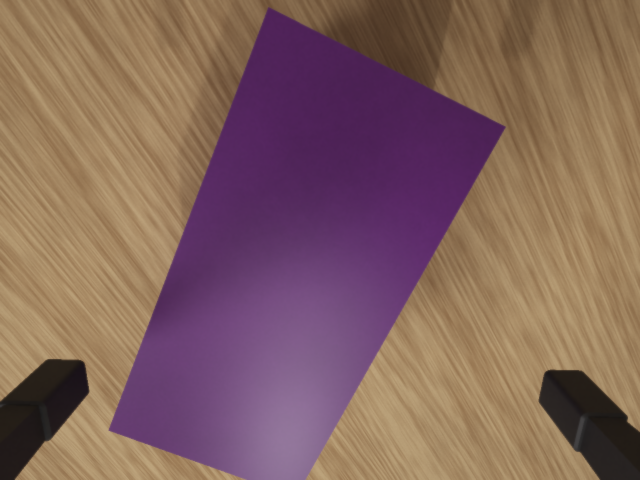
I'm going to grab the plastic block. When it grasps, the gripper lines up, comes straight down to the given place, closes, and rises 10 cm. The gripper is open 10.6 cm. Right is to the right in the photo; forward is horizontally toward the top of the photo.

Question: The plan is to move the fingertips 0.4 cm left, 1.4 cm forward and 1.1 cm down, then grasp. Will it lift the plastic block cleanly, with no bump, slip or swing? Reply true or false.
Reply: false

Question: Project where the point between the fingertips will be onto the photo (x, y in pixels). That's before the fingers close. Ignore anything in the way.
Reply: (297, 306)

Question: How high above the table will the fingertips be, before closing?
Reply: 7.6 cm
